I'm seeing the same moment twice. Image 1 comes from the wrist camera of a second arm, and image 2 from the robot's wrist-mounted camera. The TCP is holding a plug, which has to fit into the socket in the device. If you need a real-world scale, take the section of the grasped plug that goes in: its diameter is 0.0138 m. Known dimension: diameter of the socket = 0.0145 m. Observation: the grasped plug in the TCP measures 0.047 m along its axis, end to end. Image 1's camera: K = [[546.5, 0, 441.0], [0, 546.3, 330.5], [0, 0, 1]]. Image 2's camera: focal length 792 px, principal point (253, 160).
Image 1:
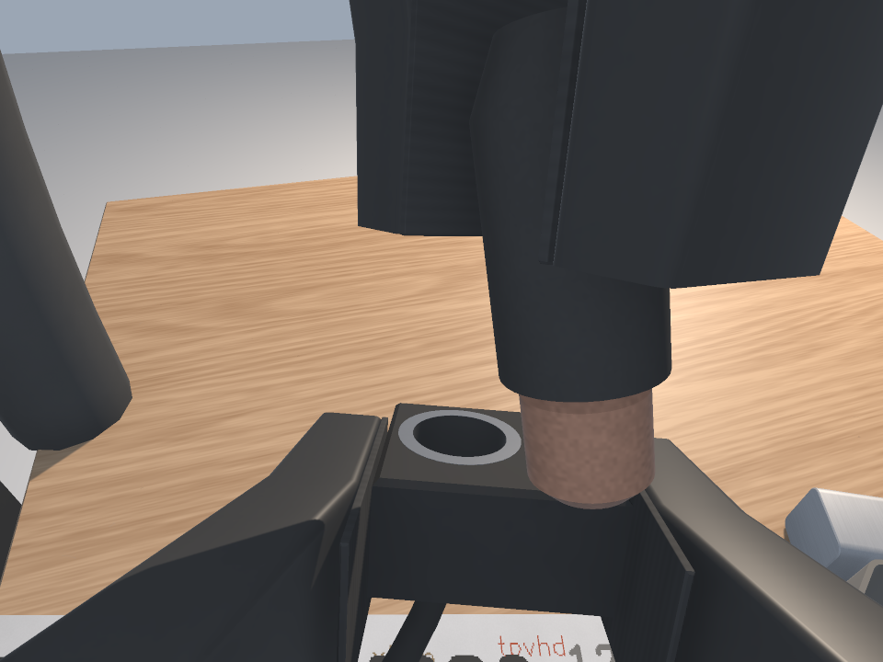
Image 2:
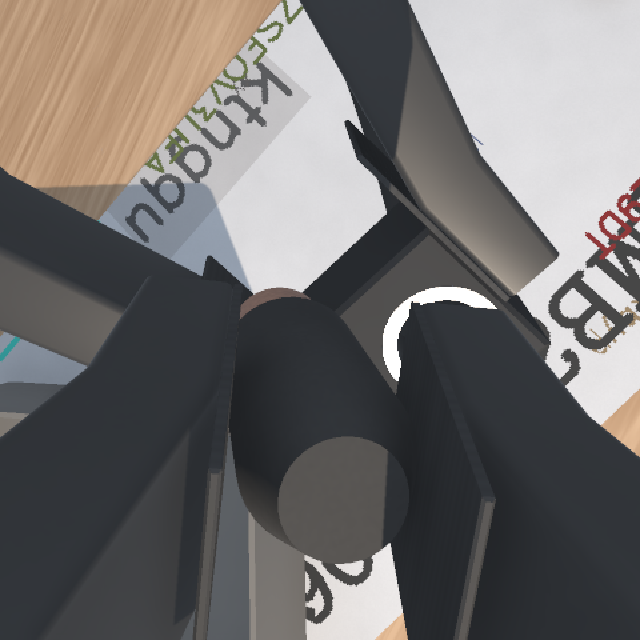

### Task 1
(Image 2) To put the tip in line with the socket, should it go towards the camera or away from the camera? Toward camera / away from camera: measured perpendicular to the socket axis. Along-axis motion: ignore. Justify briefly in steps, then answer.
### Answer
Image 2: tip at (276, 330), socket at (444, 343)
Image 1: tip at (590, 483), socket at (459, 434)
Let g be the gap along the axis, d the offset away from image 2's camera, and s the offset to the right in image 2
s ≈ -23.9 mm
In image 2 it looks -9.8 mm out along the axis: 0.5 g + 0.85 d + 0.16 s = -9.8
In image 1 it looks -4.1 mm out along the axis: 0.9 g + 0.36 d + 0.22 s = -4.1
Solving: g = 5.4 mm, d = -10.2 mm
Answer: Away

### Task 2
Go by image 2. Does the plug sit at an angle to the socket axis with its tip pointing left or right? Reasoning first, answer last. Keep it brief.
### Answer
Tip at (276, 330)
30 mm back along its center line: (310, 417)
If it were straight, that would be at (274, 459)
The difference has a component of 44.5 px right
At about 9.23 px/mm, that's 44.5 / 9.23 = 4.8 mm
Its rear end leans asin(4.8 / 30) = 9° that way, so its tip points left
Answer: Left

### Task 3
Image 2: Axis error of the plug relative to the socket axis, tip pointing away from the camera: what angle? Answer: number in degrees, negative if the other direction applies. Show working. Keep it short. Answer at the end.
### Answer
Tip at (276, 330)
30 mm back along its center line: (310, 417)
If it were straight, that would be at (274, 459)
The difference has a component of 32.1 px towards the camera
At about 8.19 px/mm, that's 32.1 / 8.19 = 3.9 mm
Its rear end leans asin(3.9 / 30) = 7° that way, so its tip points away from the camera
Answer: 7
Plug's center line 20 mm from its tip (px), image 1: (577, 313)
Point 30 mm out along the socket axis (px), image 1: (476, 238)
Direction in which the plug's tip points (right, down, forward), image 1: [0.14, 0.95, 0.27]
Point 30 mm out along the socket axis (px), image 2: (496, 469)
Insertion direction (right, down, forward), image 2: [0.03, -0.26, 0.97]
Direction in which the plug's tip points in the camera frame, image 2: [-0.09, -0.10, 0.99]
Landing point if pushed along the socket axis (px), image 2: (276, 313)
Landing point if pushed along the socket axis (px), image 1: (583, 525)

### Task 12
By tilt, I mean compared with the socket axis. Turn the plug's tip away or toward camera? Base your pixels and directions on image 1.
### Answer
toward
